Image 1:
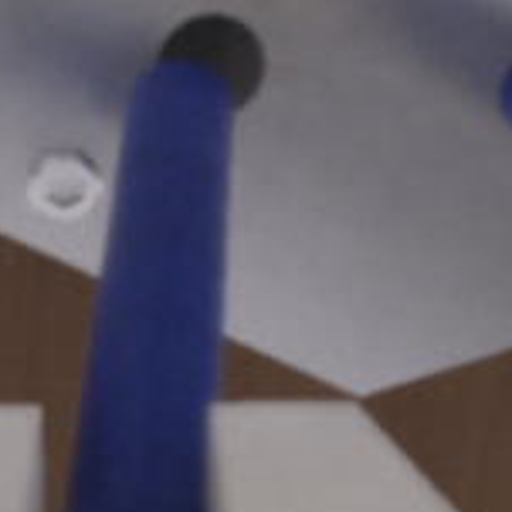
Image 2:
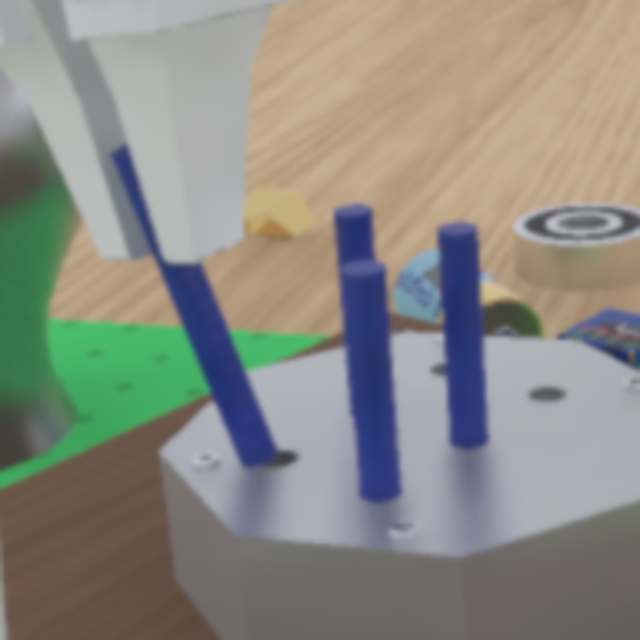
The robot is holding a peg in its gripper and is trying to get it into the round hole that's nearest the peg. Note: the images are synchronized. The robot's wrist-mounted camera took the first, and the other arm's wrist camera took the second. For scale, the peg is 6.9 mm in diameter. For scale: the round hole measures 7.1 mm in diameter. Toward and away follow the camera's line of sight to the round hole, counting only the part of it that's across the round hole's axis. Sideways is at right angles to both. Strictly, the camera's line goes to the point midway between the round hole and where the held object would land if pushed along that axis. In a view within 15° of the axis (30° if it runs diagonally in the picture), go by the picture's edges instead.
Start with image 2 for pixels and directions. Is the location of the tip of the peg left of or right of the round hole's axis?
Left

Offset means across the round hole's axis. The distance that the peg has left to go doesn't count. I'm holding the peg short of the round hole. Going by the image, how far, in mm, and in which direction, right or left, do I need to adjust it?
3.2 mm, right

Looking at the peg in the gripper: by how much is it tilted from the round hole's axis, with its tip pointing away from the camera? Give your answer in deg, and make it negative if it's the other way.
1

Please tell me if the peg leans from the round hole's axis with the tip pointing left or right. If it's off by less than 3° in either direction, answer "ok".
Right

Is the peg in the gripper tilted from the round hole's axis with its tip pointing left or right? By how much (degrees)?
Right, 15°

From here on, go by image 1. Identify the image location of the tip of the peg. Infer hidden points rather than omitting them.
(180,108)

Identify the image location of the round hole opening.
(211,66)

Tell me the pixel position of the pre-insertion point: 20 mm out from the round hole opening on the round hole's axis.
(267,171)

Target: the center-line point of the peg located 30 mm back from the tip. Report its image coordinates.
(151,396)

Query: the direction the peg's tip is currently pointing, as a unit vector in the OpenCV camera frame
[0.02, -0.48, 0.87]

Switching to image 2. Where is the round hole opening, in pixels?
(278,458)

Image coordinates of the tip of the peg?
(259,456)

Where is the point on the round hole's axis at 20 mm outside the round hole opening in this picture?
(267,348)

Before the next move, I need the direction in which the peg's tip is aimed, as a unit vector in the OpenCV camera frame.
[0.31, 0.88, 0.35]

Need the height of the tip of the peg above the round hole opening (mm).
1.0 mm

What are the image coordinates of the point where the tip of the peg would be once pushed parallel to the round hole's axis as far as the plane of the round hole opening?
(259,461)

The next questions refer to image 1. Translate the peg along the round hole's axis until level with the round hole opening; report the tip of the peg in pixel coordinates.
(178,104)

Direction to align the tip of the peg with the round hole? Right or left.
Right

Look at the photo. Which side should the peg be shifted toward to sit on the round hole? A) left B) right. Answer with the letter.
B
